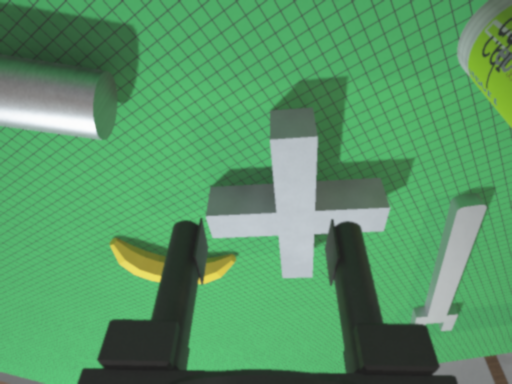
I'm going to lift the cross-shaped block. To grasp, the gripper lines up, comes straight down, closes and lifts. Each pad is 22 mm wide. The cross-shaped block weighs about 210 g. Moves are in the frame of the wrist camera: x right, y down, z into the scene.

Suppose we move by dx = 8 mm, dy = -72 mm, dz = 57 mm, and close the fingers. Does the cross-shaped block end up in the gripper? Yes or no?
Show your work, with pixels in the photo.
Open fingertips: (232, 104) and (321, 104)
Their height above the table: 10 mm
Way in: clear.
The fingers overlap it by 20 mm from their tips.
They meet a corner or a slope.
That's too steep for friction to hold.
Answer: No

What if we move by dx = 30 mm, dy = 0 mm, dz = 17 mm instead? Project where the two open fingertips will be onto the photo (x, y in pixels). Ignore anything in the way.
(271, 229) and (381, 229)

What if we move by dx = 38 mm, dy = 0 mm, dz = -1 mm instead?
(290, 233) and (414, 234)

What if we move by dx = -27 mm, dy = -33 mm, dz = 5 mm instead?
(148, 160) and (265, 160)
